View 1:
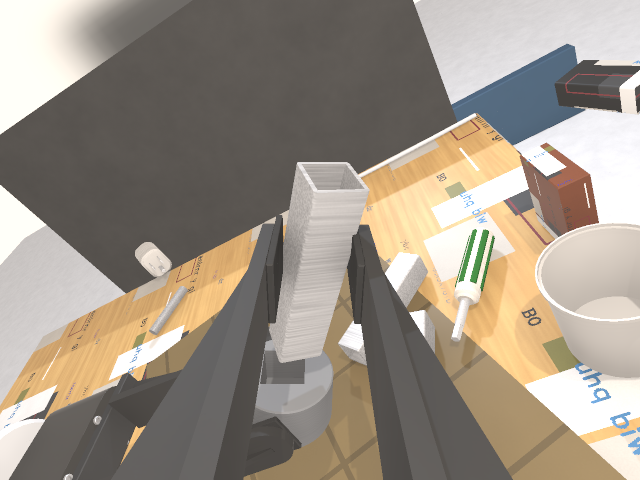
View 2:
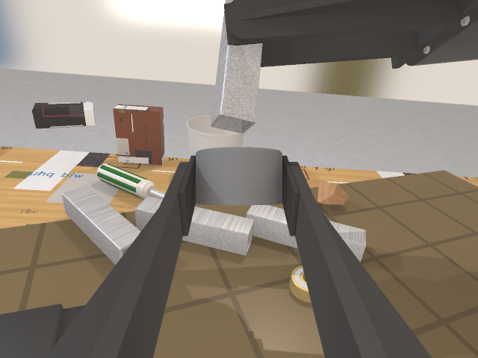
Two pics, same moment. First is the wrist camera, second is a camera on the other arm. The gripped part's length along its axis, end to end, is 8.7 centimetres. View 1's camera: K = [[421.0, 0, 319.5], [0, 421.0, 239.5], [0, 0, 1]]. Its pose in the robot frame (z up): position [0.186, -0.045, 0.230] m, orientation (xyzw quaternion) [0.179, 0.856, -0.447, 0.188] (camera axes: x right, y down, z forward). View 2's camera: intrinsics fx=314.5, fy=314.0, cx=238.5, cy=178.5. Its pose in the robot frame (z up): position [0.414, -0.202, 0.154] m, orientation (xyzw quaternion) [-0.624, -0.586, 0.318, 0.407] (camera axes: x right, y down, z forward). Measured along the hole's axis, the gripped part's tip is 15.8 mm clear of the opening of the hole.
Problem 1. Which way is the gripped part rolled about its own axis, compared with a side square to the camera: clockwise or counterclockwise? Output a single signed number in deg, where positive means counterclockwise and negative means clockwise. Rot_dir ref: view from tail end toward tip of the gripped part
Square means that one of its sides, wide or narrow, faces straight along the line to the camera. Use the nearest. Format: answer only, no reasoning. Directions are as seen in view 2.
17
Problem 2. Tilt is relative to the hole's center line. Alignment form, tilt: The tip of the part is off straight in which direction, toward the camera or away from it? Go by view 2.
The tip is off straight by 10° toward the camera.
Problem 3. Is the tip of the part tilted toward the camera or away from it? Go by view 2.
toward
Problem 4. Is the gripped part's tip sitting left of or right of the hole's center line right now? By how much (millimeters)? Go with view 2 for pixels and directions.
left, 1 mm
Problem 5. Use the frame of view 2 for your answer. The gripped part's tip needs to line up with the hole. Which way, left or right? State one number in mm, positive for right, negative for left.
1
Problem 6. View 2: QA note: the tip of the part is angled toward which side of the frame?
Left
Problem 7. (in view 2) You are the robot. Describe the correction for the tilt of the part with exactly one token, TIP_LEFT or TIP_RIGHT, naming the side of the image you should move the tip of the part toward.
TIP_RIGHT
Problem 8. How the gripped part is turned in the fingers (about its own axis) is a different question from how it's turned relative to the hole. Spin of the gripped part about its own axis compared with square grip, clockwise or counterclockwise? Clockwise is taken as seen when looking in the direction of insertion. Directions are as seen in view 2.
counterclockwise
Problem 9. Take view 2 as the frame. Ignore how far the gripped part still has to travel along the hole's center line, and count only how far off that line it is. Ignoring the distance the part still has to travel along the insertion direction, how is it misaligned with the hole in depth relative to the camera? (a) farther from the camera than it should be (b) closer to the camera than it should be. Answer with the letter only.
a
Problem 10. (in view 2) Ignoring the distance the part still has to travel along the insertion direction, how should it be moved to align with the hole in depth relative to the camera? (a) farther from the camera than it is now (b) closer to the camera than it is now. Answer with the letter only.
b
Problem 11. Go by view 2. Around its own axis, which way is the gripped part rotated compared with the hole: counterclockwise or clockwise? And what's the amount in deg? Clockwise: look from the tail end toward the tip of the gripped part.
counterclockwise, 20 degrees
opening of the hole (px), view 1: (283, 366)
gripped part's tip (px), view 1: (294, 341)
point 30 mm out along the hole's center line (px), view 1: (281, 319)
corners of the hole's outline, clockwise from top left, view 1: (264, 350), (305, 350), (304, 384), (259, 383)
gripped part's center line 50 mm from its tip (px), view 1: (313, 259)
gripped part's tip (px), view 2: (232, 124)
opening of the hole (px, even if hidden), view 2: (233, 152)
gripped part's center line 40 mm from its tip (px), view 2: (239, 58)
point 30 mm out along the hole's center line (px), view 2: (233, 95)
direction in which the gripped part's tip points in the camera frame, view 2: [-0.09, 0.98, -0.20]
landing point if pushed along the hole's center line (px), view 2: (232, 153)
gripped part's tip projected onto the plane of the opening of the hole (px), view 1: (295, 365)
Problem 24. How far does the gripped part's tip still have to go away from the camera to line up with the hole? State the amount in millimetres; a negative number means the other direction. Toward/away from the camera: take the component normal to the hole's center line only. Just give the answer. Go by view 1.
0
